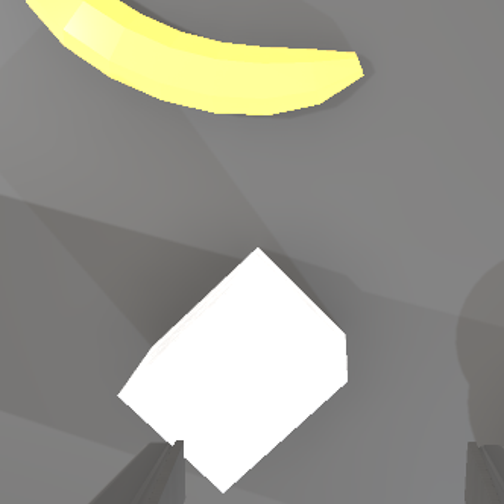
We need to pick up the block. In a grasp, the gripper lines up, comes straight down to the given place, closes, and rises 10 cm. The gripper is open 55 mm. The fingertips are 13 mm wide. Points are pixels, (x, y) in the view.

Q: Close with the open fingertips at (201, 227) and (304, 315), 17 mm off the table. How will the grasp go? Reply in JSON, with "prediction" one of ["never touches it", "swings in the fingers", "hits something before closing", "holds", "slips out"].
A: {"prediction": "hits something before closing"}
